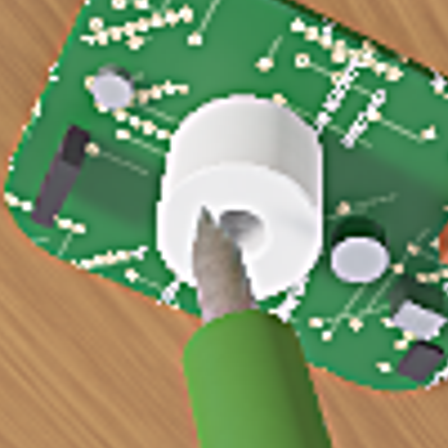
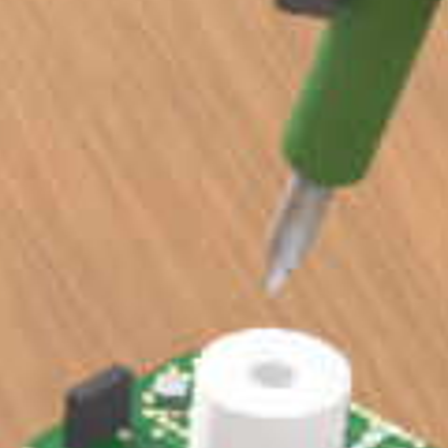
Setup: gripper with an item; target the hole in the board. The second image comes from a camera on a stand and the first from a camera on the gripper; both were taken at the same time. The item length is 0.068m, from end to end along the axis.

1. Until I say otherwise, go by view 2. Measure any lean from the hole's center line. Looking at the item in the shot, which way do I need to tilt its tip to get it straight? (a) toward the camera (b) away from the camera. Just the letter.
a

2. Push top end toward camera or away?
away

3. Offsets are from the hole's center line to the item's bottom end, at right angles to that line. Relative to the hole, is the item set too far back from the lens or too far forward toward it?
Too far back from the lens, 9 mm.

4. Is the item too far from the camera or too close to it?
Too far from the camera, by 9 mm.

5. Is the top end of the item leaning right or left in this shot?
Right.

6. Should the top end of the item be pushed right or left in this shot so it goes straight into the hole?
Left.

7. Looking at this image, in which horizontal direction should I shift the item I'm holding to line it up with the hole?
To the right.

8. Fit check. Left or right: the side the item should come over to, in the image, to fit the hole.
Right
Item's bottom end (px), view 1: [203, 209]
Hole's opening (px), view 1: [238, 236]
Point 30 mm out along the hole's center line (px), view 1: [222, 407]
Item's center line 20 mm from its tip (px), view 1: [235, 331]
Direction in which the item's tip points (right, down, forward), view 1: [-0.20, -0.68, 0.71]
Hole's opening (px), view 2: [274, 371]
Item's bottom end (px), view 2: [267, 294]
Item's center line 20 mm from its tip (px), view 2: [316, 175]
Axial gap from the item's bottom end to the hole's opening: 6 mm
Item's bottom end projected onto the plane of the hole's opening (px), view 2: [263, 334]
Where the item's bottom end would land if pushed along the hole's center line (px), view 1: [207, 179]

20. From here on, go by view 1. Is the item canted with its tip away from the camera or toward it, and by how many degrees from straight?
Tip toward the camera, 3°

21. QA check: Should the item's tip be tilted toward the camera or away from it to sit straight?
The tip should be tilted 3° away from the camera.

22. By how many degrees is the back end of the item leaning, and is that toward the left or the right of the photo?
14°, toward the right.

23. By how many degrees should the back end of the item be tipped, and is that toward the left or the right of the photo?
14°, toward the left.

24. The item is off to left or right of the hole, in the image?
Left
